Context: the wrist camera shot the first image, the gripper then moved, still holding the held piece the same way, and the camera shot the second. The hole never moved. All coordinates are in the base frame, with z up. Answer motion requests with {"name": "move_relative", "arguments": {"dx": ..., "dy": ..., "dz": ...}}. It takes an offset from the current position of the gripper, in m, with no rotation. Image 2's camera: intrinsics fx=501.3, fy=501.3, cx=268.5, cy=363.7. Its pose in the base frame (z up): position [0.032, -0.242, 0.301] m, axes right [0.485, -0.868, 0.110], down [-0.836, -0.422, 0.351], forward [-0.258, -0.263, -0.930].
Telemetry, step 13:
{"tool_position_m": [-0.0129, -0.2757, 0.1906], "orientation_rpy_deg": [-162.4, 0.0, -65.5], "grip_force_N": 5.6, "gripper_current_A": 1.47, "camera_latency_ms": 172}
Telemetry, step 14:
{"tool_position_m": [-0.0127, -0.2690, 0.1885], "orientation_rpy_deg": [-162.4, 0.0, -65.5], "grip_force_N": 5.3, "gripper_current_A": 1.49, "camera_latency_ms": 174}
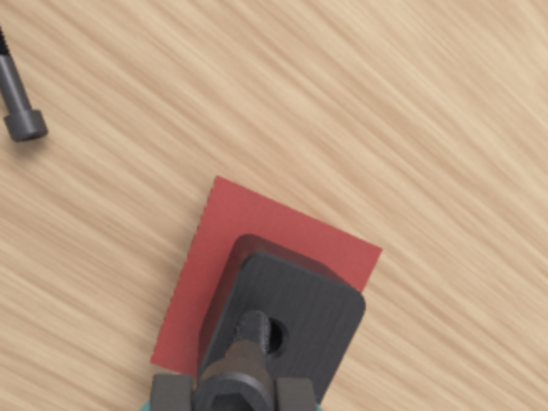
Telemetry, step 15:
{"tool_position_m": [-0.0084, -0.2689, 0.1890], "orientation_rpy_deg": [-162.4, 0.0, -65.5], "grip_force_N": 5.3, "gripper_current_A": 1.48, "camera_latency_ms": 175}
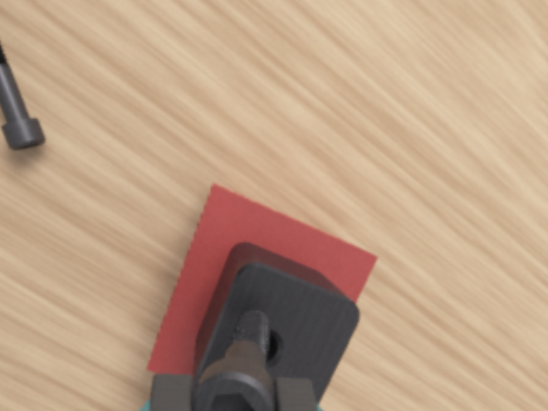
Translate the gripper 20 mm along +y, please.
{"name": "move_relative", "arguments": {"dx": 0.0000, "dy": 0.0200, "dz": 0.0000}}
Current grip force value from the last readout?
5.3 N
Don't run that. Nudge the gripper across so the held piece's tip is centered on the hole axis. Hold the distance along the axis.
{"name": "move_relative", "arguments": {"dx": -0.0084, "dy": -0.0086, "dz": 0.0000}}
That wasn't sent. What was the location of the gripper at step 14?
[-0.0127, -0.2690, 0.1885]
